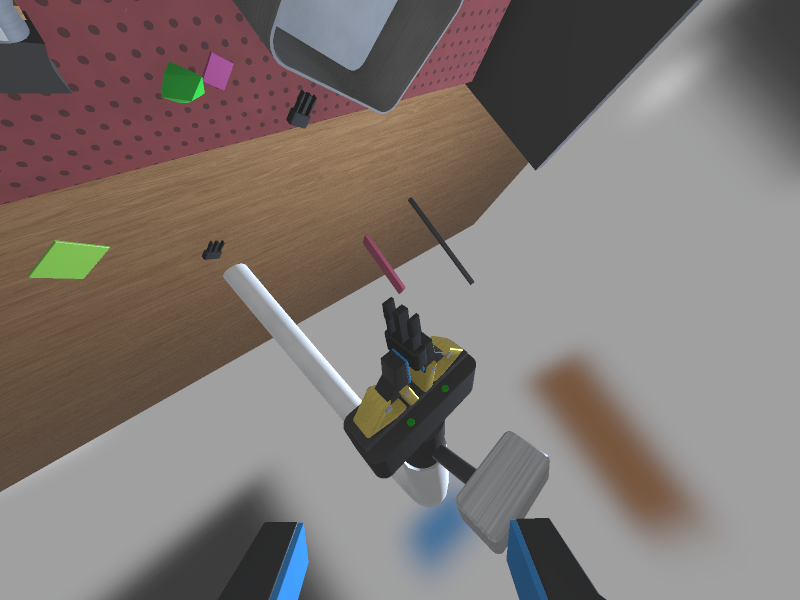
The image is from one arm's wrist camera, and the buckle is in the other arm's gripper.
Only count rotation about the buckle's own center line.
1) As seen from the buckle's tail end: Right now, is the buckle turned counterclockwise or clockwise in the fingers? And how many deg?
Clockwise, 3 degrees
